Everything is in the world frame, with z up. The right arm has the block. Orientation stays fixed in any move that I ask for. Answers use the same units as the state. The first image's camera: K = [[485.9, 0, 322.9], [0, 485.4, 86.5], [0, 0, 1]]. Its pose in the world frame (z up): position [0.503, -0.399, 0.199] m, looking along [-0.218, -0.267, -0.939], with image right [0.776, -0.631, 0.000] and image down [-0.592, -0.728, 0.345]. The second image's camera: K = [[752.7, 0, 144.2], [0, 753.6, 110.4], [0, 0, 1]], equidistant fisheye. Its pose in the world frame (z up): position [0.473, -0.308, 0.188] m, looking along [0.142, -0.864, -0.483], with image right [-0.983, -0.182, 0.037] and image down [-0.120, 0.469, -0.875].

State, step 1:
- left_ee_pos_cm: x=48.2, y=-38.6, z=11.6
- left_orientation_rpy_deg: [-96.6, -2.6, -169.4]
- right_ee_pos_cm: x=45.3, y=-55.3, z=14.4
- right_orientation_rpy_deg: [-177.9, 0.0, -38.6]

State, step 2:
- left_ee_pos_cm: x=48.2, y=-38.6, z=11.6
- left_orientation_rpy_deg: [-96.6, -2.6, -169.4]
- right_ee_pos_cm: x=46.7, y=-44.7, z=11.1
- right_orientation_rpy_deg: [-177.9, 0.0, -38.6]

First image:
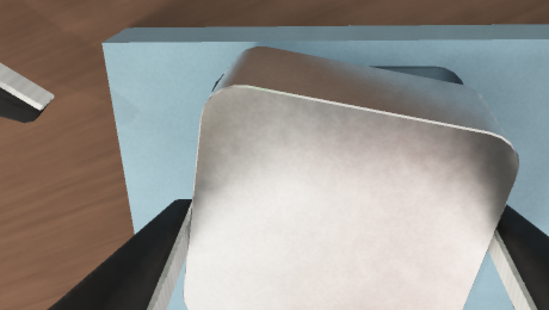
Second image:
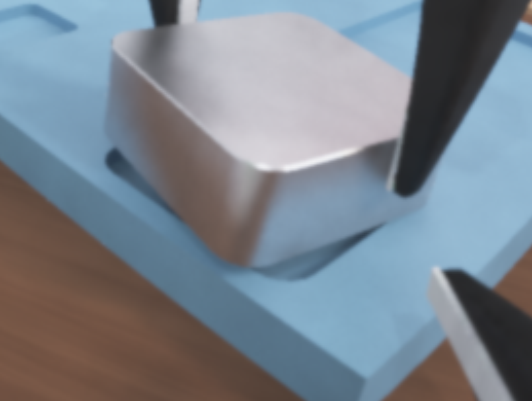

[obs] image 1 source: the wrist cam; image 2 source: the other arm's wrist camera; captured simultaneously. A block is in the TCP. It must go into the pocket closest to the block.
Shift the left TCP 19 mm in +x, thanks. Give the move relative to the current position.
x=1.9, y=0.0, z=0.0
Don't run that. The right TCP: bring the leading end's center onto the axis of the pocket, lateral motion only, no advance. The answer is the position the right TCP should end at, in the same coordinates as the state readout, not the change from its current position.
x=46.5, y=-44.9, z=11.1
